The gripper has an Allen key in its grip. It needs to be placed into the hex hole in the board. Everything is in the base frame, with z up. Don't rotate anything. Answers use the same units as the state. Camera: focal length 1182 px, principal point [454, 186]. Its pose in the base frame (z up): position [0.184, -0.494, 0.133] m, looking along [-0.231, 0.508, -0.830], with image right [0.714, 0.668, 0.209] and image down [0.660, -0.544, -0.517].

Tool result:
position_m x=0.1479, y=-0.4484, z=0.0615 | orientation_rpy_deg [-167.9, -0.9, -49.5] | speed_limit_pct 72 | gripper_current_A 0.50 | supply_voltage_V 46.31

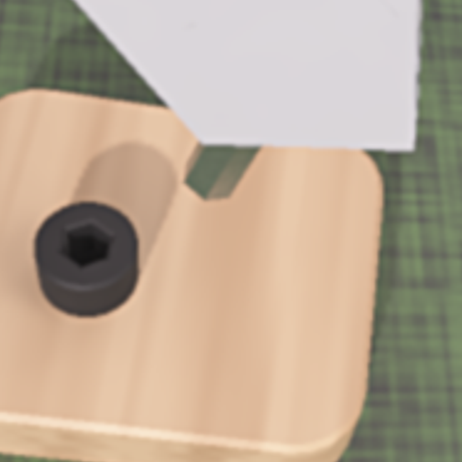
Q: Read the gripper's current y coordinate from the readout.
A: -0.4484

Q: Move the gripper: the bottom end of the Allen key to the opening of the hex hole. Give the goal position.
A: x=0.1366, y=-0.4540, z=0.0407
